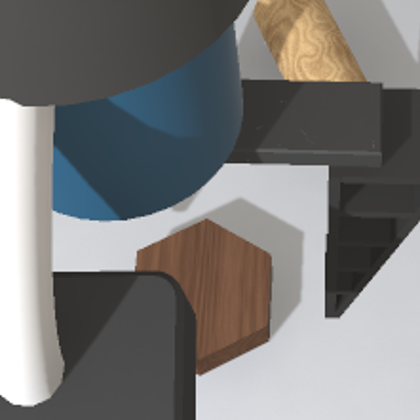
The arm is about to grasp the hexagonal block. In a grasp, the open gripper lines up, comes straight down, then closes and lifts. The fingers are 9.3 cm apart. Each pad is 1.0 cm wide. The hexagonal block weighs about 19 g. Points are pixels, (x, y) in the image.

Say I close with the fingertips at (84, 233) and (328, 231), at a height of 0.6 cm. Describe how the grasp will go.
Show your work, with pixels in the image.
Way in: clear.
The fingers overlap it by 0.9 cm from their tips.
They meet a corner or a slope.
That's too steep for friction to hold.
Answer: It slips out as the fingers close.
